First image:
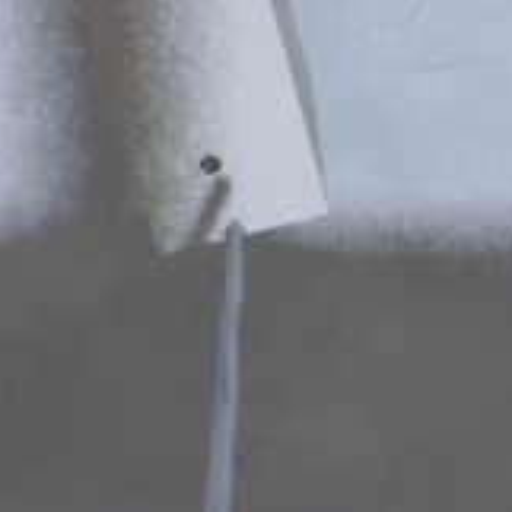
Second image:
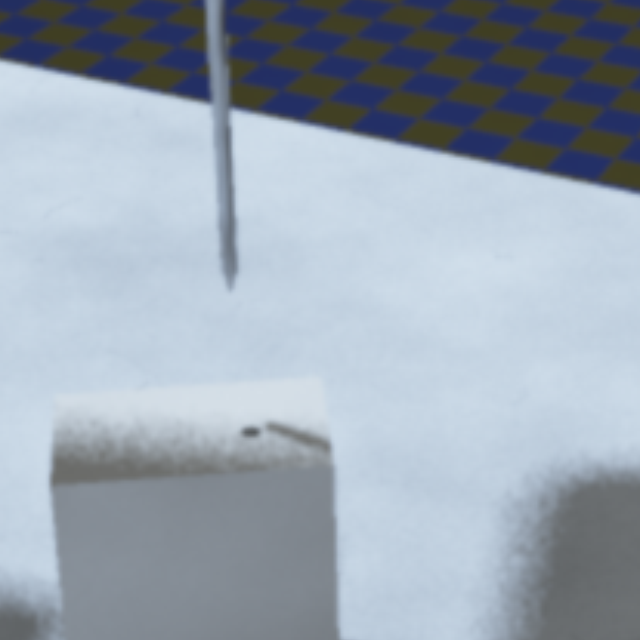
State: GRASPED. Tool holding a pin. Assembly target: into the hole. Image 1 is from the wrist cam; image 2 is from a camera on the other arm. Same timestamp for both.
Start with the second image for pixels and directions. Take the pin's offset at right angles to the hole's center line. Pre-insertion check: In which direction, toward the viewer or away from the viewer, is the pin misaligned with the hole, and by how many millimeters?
Away from the viewer, 2.8 mm
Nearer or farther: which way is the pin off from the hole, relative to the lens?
Farther
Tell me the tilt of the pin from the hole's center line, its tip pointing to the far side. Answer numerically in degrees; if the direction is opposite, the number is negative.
2
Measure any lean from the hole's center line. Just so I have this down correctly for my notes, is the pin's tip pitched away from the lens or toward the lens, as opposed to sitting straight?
Away
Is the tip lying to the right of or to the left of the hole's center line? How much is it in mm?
Left, 1.5 mm
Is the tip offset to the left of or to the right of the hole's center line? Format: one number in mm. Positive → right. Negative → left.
-1.5
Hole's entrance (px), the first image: (210, 165)
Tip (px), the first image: (235, 218)
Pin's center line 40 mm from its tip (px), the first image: (221, 453)
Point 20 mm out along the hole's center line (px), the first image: (211, 252)
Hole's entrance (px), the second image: (251, 431)
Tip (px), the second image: (230, 291)
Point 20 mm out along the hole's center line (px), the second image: (243, 279)
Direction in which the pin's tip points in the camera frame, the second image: [0.00, 0.87, 0.49]
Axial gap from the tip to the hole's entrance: 17.0 mm
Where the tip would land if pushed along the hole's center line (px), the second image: (237, 418)
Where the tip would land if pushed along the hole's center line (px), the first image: (233, 147)
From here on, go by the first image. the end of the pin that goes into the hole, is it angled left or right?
right
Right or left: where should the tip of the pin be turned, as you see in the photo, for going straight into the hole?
left
